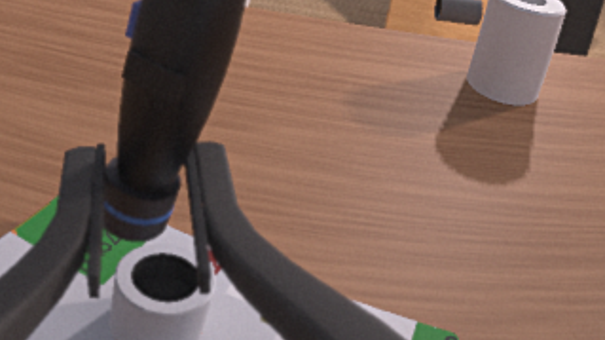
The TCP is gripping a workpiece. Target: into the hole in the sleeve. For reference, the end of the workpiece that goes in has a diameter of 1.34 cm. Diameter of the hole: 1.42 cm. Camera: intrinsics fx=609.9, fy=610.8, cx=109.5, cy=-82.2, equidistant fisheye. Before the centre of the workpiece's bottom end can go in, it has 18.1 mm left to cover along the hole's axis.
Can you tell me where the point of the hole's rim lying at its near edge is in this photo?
[162, 302]
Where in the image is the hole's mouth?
[165, 276]
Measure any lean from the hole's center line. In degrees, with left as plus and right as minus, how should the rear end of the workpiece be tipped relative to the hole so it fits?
+7.4°
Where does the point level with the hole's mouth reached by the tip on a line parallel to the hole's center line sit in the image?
[122, 281]
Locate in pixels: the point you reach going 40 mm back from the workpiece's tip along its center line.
[186, 28]
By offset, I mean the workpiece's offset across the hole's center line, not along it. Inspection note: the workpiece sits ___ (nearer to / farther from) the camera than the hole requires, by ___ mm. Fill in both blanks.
Nearer to, 3 mm
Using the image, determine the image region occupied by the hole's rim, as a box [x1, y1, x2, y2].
[131, 253, 200, 302]
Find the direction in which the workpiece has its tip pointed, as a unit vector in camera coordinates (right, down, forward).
[-0.20, 0.95, 0.25]
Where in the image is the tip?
[131, 218]
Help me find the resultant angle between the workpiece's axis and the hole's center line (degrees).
7.5°
